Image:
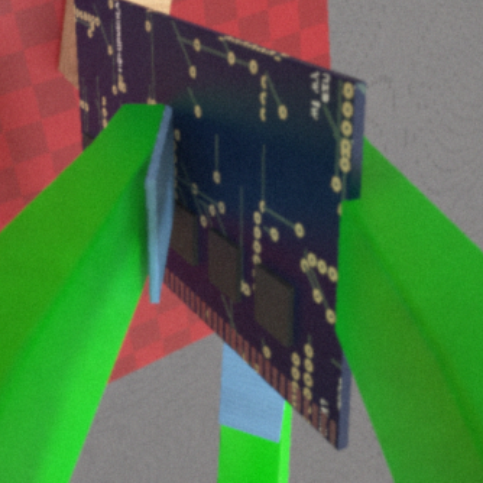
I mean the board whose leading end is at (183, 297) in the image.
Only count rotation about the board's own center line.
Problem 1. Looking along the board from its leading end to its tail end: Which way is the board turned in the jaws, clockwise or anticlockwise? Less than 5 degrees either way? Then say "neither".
Clockwise

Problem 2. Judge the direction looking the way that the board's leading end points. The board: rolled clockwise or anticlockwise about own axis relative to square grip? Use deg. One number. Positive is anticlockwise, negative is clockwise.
29.8
